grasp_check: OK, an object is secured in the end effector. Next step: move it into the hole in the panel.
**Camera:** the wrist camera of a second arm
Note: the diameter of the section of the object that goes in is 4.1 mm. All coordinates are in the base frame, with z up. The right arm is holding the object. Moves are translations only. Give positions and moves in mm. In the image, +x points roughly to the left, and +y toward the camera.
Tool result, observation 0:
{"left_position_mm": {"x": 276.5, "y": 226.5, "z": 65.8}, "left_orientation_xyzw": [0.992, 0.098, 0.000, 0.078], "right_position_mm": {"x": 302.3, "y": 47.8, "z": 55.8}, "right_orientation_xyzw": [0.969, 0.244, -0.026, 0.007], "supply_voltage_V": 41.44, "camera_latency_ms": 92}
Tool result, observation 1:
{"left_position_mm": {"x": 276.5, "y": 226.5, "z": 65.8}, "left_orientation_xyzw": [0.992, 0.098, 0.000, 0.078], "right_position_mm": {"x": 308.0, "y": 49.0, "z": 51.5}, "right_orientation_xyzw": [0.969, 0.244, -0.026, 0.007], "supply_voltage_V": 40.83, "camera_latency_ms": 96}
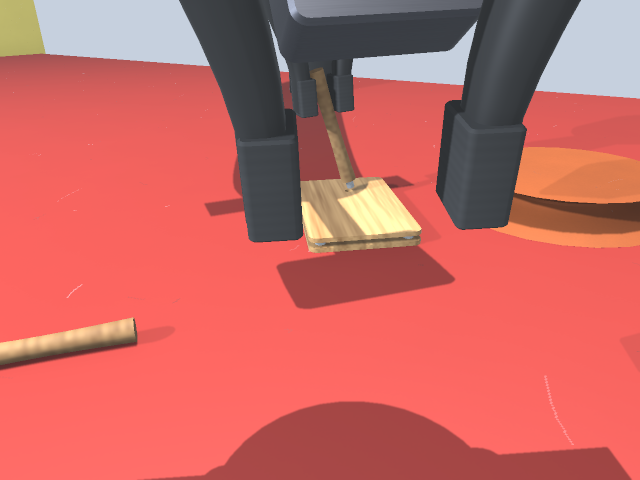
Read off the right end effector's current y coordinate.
49.0 mm
